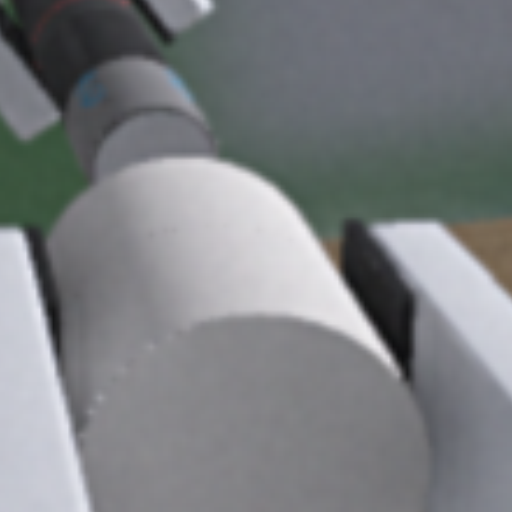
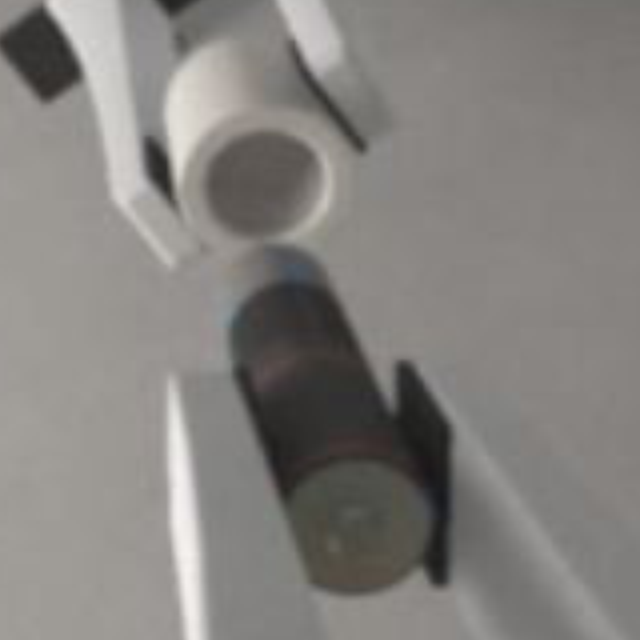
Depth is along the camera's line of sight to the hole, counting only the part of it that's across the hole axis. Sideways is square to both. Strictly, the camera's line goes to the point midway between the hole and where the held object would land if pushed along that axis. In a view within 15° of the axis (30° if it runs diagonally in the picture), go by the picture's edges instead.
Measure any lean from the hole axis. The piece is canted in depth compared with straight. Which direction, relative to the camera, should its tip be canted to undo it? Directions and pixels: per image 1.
Toward the camera

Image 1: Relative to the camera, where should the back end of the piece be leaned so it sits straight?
Away from the camera

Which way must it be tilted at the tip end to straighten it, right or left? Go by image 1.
left

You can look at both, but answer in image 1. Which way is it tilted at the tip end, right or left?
right

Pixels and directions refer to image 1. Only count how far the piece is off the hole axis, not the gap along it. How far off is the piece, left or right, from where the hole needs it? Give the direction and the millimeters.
2.8 mm right
